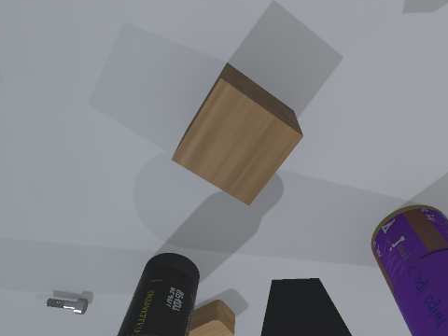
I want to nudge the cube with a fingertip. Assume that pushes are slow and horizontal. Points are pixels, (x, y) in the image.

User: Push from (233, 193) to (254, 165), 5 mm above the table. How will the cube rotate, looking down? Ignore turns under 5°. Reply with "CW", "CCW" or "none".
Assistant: CCW

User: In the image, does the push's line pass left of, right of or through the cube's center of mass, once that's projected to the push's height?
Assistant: Right of it

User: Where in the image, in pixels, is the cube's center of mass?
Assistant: (237, 133)

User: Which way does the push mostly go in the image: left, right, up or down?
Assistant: up
